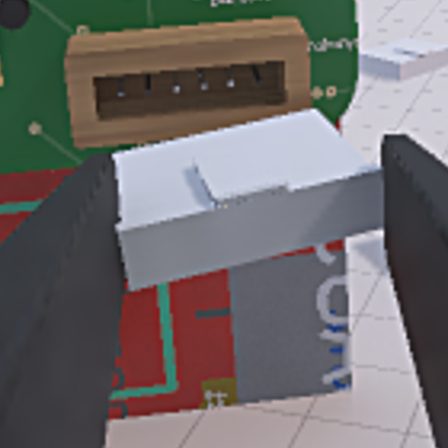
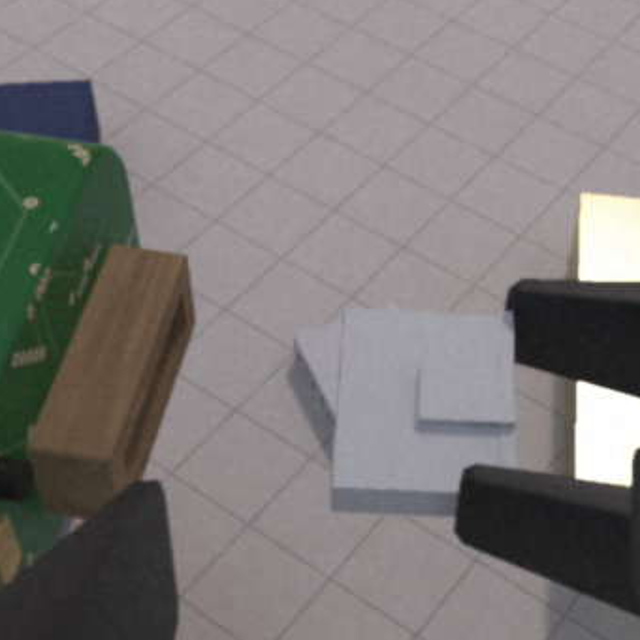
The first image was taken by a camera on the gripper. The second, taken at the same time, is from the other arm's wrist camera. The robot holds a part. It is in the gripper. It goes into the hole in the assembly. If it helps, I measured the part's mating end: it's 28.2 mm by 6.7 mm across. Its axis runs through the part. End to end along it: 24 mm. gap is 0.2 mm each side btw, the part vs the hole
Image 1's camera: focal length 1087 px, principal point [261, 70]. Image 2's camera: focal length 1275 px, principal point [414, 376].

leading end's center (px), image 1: [214, 154]
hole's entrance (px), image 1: [190, 91]
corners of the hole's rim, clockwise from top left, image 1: [92, 77], [283, 60], [286, 104], [97, 122]
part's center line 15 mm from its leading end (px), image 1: [240, 199]
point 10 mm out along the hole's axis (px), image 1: [194, 112]
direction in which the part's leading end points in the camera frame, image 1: [-0.24, -0.27, 0.93]
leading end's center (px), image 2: [336, 407]
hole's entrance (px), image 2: [157, 385]
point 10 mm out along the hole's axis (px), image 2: [230, 396]
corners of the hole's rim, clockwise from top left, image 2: [182, 290], [186, 324], [129, 487], [122, 456]
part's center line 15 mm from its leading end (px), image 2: [448, 412]
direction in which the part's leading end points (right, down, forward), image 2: [-1.00, -0.05, -0.02]
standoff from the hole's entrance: 24 mm
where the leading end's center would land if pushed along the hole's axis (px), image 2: [161, 381]
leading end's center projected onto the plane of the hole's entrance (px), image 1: [202, 97]
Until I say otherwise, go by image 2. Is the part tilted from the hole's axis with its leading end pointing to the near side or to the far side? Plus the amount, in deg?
4° to the near side
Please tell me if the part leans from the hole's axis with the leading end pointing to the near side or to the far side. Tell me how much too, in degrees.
4° to the near side
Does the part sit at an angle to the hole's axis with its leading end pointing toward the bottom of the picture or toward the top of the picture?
down
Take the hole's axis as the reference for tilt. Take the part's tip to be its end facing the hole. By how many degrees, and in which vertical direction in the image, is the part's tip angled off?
6° down
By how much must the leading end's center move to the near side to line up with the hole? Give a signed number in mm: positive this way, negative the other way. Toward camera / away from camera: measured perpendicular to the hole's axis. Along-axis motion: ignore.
2
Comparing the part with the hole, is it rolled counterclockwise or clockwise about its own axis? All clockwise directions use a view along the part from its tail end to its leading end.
counterclockwise
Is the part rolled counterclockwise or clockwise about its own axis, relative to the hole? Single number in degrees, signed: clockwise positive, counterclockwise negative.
-5
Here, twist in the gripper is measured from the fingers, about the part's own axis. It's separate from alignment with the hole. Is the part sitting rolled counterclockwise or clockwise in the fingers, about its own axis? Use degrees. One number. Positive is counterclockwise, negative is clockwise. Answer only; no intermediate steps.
5
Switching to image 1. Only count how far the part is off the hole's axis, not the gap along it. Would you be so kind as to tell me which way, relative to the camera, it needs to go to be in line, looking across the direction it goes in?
Toward the camera
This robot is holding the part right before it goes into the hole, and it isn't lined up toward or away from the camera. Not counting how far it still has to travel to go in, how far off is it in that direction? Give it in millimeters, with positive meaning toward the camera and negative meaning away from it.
-1 mm
